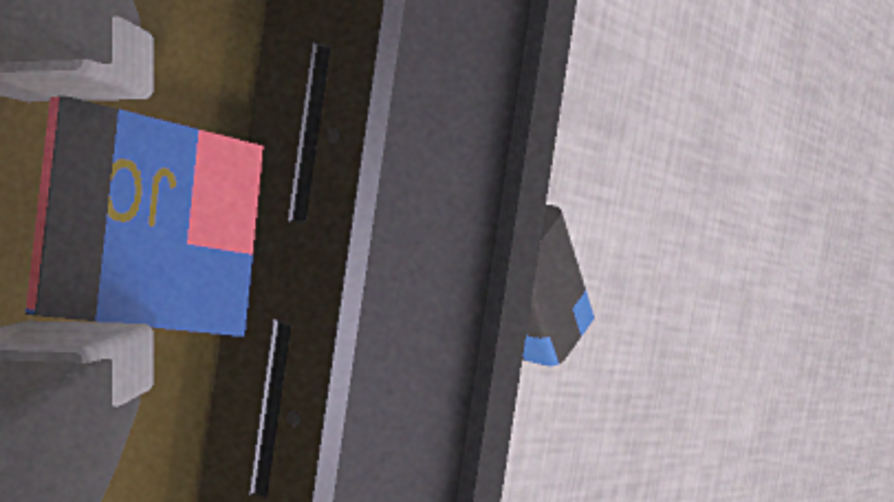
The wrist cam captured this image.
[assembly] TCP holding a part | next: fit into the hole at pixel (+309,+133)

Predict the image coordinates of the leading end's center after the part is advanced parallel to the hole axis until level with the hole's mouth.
(332, 246)
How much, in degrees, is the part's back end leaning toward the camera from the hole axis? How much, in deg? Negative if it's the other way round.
-1
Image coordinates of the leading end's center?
(248, 240)
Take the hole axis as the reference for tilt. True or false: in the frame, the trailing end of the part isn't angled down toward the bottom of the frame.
True
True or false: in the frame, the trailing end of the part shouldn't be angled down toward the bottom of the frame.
False
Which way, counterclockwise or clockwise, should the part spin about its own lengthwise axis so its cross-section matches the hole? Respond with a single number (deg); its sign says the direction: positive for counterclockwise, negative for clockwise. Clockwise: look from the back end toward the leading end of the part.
-7
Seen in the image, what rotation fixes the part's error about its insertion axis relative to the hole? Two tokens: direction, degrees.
clockwise 7
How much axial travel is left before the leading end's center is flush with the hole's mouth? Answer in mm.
16.1 mm
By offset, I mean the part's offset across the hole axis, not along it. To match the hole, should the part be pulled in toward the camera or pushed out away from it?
Pushed out
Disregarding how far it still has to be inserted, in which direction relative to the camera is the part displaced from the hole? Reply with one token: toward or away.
toward
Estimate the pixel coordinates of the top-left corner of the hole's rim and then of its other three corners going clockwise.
(314, 45), (329, 45), (304, 221), (290, 219)
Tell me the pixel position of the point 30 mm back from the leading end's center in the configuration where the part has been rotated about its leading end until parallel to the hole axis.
(56, 227)
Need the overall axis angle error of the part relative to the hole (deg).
4°
